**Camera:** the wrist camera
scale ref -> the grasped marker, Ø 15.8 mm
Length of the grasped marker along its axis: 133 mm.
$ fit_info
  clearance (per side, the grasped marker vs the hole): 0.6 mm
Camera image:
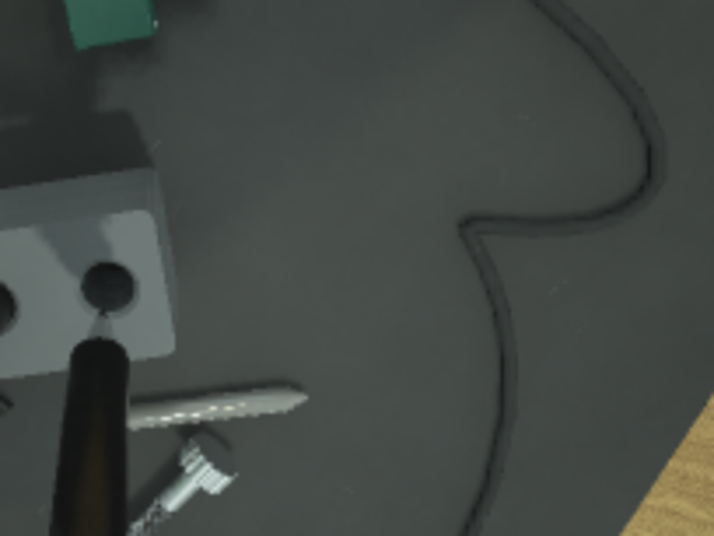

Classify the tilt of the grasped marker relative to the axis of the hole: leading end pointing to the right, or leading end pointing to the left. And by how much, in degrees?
5° left

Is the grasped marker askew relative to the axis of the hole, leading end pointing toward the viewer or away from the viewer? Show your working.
If it were straight, the grasped marker would be seen about 24° from end-on
It's seen about 34° from end-on
Its rear end leans 34 - 24 = 10° away from the viewer, so its leading end points toward the viewer
Final answer: Toward

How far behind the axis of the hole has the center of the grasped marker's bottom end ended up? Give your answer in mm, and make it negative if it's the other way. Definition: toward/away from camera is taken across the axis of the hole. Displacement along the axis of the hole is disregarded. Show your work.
Leading end at (102, 311), hole at (107, 289)
Gap along the axis ≈ 17.2 mm
Pushed straight in, it lands at (107, 289)
Its miss has a component of 0.5 px toward the viewer
Scale that way ≈ 2.95 px/mm
Offset = 0.5 / 2.95 = 0.2 mm
Final answer: -0.2

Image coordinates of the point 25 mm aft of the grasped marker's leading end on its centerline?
(99, 363)

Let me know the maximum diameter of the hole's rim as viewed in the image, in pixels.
55

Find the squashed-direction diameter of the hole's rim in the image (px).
50

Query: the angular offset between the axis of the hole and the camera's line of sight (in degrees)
23

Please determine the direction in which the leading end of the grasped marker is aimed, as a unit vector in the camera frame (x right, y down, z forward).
[-0.06, -0.53, 0.85]
